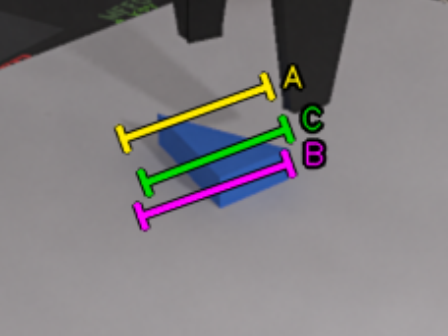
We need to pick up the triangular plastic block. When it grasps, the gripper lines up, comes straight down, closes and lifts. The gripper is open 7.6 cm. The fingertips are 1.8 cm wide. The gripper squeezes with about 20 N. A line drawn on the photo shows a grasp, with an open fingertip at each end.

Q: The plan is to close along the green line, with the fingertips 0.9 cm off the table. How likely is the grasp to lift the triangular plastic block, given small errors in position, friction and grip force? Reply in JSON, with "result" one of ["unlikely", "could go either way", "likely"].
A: {"result": "likely"}
